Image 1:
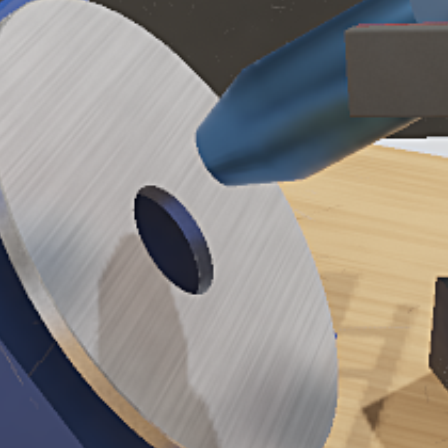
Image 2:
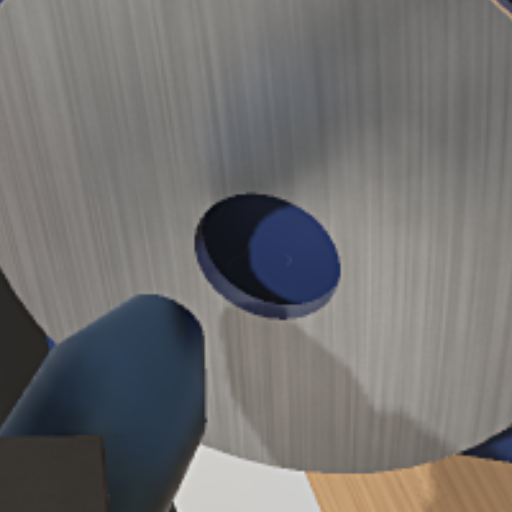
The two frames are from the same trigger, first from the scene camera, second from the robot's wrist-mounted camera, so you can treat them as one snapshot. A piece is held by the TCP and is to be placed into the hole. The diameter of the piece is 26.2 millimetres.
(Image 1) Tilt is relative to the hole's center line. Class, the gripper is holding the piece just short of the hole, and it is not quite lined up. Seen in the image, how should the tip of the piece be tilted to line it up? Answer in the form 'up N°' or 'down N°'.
down 3°

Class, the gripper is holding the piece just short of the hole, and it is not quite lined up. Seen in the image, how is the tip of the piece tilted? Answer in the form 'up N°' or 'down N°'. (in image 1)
up 3°

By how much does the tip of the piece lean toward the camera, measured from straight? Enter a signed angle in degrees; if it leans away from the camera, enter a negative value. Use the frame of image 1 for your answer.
-3°

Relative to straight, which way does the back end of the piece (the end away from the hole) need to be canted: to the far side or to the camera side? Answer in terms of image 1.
Far side

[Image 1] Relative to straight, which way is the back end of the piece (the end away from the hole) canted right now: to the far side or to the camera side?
Camera side

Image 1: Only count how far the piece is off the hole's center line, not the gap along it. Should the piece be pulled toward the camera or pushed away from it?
pushed

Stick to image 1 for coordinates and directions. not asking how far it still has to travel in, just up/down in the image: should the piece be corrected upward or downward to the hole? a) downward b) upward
a
